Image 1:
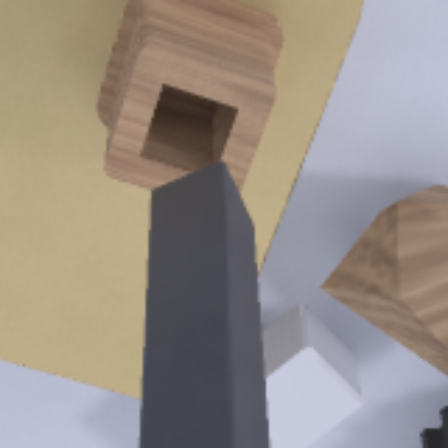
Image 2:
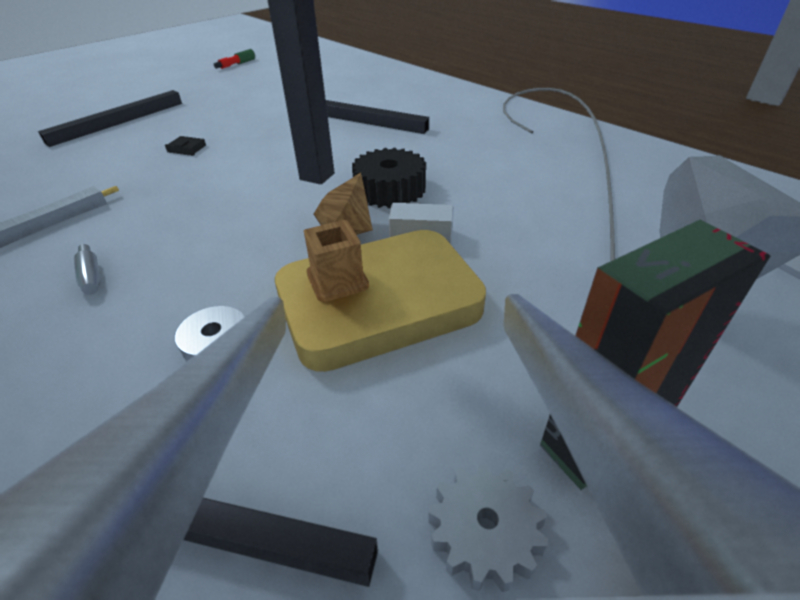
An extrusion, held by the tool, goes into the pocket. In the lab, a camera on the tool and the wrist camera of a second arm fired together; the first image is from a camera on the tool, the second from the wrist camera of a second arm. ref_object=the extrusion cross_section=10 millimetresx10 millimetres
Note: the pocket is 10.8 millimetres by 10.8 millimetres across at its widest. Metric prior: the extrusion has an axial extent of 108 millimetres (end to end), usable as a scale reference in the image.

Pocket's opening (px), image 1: (188, 132)
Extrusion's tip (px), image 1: (202, 210)
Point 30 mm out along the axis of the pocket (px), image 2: (321, 168)
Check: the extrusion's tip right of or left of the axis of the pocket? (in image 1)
Right
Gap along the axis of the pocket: 27 mm
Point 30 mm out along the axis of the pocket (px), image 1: (188, 232)
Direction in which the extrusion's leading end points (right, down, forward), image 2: [0.02, 0.74, 0.67]
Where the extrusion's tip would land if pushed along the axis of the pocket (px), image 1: (201, 123)
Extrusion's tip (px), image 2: (317, 176)
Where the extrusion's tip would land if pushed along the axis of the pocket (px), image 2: (326, 235)
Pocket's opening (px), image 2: (331, 236)
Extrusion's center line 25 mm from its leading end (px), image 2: (307, 108)
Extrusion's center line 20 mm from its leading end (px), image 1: (203, 289)
